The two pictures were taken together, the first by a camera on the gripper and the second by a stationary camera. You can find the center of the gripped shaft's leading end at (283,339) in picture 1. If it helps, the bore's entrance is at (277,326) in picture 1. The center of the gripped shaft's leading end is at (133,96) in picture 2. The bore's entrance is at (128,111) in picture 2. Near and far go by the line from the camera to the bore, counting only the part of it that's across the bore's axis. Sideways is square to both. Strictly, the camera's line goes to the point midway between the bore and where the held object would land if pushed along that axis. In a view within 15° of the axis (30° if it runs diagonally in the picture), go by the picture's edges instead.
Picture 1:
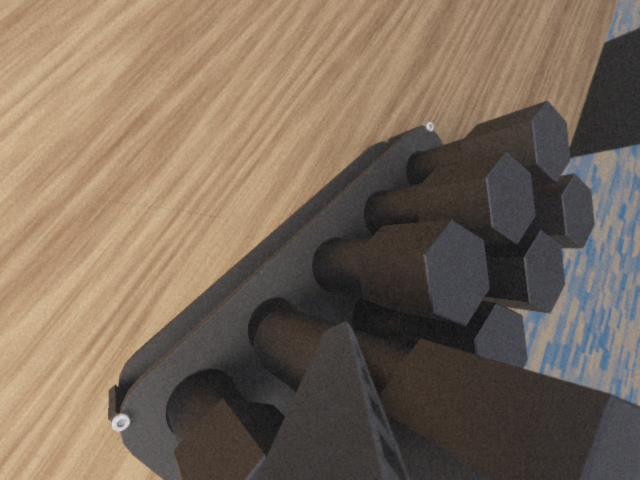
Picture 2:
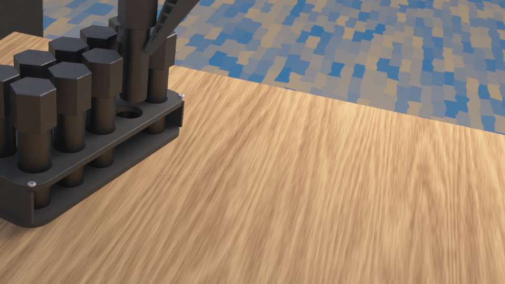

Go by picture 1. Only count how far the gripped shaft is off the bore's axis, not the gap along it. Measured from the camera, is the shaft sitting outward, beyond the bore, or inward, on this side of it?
Inward
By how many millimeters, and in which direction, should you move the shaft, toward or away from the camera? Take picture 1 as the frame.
2.5 mm away from the camera
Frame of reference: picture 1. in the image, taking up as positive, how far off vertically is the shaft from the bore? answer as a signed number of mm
-3.7 mm
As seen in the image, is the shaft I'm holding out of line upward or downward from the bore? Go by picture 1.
downward
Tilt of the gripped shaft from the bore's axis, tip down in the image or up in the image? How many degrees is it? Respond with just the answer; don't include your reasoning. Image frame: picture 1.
0°
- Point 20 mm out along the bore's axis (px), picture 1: (298,336)
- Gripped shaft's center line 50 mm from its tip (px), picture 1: (365,383)
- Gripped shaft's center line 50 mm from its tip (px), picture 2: (135,45)
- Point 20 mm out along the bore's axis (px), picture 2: (129,92)
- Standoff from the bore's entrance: 14.8 mm
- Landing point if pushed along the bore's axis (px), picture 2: (132,110)
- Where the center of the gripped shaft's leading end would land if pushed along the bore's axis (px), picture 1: (268,332)
